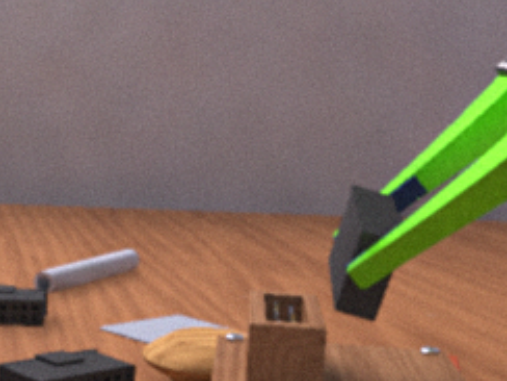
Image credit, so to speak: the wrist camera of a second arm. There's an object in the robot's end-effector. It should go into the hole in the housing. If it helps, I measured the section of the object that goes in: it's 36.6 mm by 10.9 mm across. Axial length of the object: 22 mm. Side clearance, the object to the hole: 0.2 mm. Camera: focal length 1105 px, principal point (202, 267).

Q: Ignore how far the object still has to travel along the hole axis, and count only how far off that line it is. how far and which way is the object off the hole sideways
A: 16.6 mm right
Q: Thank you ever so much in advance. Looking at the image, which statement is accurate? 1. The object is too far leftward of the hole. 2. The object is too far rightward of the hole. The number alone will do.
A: 2
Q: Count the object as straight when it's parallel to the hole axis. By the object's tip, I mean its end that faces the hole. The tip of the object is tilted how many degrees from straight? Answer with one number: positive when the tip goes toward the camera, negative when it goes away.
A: -11°
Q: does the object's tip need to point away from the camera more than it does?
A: no
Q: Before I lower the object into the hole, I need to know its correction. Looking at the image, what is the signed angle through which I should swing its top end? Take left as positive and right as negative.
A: 13°
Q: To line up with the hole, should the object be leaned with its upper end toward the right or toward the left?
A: Its upper end should be leaned toward the left.
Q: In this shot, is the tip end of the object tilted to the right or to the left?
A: It's tilted to the left.
